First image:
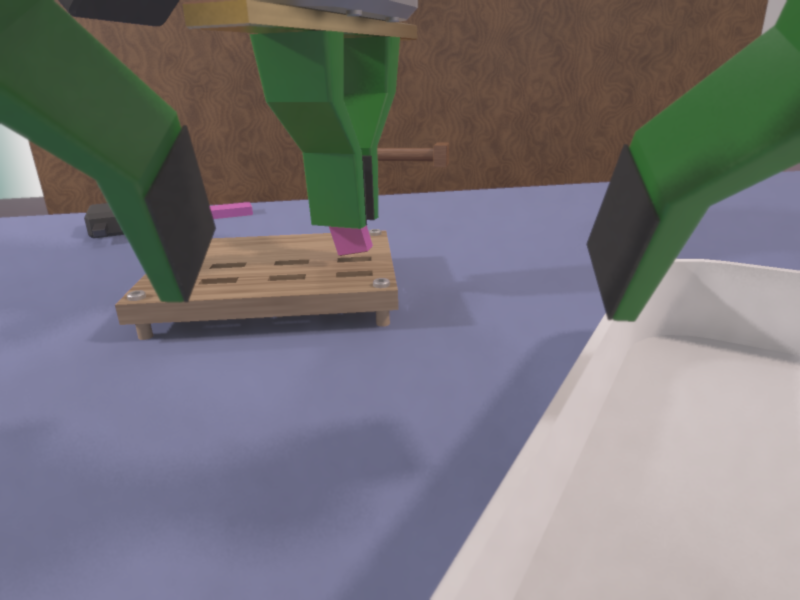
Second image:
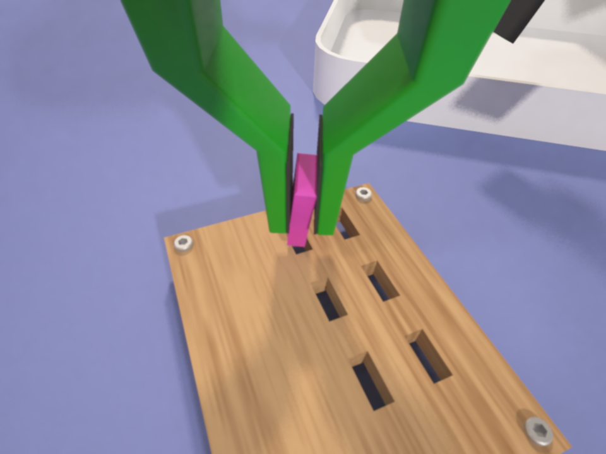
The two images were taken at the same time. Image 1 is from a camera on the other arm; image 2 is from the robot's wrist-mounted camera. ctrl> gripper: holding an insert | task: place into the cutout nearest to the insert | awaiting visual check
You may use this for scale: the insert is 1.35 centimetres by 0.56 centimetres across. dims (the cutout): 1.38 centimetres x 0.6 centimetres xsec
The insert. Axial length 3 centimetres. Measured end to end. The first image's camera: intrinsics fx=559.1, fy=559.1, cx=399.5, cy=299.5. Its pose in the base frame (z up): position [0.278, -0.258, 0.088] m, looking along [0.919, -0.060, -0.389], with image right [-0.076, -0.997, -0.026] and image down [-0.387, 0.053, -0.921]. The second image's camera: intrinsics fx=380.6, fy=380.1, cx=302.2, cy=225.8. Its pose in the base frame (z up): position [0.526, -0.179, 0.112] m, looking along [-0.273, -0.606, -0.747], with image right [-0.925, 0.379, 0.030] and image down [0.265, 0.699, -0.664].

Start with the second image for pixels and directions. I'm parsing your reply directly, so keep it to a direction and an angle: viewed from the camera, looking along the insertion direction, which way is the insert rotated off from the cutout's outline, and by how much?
clockwise 24°

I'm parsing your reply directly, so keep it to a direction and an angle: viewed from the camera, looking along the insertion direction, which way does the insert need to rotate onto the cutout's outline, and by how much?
counterclockwise 24°

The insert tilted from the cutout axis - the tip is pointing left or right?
left

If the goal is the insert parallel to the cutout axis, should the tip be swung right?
yes

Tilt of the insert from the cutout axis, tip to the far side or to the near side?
far side

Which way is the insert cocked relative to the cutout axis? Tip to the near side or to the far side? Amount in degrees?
far side, 13°

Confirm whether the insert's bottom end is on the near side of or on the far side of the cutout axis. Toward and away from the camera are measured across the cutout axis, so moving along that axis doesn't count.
far side
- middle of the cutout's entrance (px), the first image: [354, 259]
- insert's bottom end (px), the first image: [355, 251]
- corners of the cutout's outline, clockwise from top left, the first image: [337, 257], [371, 256], [371, 260], [337, 262]
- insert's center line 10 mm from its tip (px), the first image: [348, 228]
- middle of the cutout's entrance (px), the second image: [296, 236]
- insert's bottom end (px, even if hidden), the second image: [296, 228]
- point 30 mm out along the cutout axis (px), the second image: [298, 166]
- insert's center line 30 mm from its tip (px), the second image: [306, 174]
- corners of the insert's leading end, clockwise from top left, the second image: [291, 211], [304, 212], [302, 245], [288, 244]
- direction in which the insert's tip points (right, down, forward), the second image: [-0.10, 0.47, 0.88]
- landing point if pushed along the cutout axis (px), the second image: [296, 234]
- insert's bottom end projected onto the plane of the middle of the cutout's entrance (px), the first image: [356, 259]
